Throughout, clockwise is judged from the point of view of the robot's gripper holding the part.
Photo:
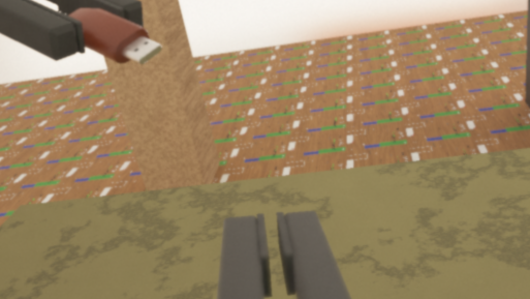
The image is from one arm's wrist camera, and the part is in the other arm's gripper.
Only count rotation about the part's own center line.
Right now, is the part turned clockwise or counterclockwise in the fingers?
Clockwise

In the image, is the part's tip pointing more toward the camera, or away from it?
Toward
